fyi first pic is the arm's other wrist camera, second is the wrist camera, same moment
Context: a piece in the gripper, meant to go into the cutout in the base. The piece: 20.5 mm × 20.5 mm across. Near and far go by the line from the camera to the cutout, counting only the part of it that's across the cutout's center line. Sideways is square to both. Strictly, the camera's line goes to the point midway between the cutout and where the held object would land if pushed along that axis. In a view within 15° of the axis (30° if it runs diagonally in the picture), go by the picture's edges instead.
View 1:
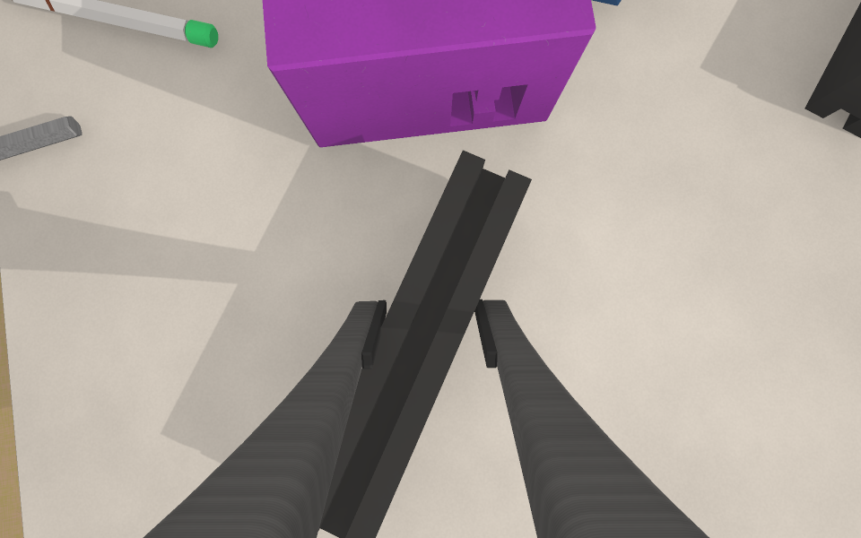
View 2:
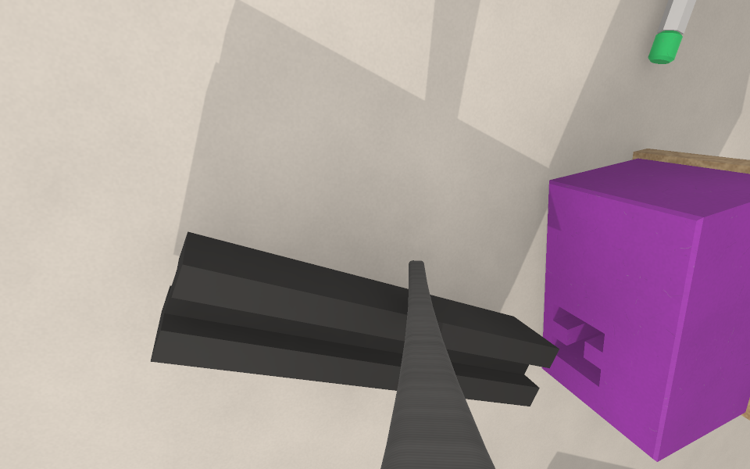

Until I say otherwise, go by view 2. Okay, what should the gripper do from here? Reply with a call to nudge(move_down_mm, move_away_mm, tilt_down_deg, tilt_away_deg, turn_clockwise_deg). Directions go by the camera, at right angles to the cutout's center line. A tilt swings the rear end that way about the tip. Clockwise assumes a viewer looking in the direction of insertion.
nudge(1.8, -0.7, 20, 24, 0)
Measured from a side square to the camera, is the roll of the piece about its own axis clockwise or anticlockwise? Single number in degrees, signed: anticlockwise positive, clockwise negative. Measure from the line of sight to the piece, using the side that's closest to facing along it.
-25
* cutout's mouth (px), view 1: (486, 107)
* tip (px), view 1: (492, 177)
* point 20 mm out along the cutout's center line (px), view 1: (495, 171)
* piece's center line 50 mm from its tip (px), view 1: (422, 333)
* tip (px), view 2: (521, 358)
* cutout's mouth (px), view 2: (575, 343)
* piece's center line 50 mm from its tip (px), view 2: (395, 334)
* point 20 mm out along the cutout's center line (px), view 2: (527, 362)
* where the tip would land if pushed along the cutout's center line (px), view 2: (571, 338)
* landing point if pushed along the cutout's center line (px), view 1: (483, 110)
